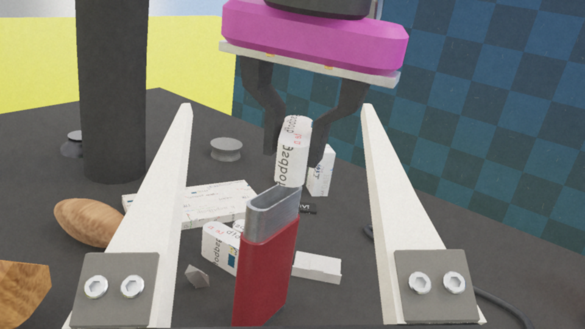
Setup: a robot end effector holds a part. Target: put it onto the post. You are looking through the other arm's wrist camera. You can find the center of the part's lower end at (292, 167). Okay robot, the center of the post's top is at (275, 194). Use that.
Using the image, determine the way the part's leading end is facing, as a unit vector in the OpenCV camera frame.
[-0.11, 0.88, 0.46]
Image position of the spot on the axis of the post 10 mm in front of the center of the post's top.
(277, 180)
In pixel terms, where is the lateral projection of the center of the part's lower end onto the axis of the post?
(277, 179)
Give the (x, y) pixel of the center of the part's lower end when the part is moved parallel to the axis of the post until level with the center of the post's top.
(289, 182)
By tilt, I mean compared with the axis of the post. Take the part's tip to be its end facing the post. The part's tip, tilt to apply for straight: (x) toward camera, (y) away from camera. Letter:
x
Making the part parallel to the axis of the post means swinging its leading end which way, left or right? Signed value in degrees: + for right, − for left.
-1.4
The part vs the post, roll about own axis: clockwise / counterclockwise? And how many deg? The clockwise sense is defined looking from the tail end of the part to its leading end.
Counterclockwise, 28.8°
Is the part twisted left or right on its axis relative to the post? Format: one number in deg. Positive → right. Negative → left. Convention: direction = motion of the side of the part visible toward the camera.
28.8
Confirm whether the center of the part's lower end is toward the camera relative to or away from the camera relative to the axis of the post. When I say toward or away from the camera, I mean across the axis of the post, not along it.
Away
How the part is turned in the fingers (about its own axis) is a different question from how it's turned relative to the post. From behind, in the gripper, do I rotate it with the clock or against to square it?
with
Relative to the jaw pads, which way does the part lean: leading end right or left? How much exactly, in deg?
Right, 0.6°
